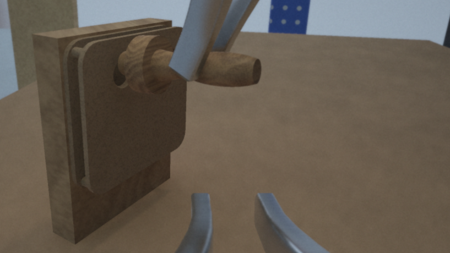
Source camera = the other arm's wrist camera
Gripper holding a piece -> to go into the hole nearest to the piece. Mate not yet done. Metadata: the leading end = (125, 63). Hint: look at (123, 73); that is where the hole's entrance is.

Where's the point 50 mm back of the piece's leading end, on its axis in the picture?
(217, 69)
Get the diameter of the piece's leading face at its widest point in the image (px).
23 px
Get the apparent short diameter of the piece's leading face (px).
14 px
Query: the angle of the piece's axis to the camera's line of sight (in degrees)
52 deg
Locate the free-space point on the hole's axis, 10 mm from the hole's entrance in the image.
(138, 77)
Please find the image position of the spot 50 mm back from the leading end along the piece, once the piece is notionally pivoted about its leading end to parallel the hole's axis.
(214, 80)
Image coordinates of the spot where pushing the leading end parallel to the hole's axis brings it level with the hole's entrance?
(122, 62)
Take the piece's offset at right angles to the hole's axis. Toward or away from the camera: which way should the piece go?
Away from the camera
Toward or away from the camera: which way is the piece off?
Toward the camera
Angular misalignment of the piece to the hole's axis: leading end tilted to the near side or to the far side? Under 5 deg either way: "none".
none
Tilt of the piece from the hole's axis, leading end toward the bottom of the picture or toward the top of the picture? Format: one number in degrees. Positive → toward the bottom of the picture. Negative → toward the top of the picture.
6
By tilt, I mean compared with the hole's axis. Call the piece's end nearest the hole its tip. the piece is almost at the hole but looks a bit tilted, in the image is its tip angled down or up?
its tip is angled down.
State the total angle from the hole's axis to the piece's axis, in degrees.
6 deg
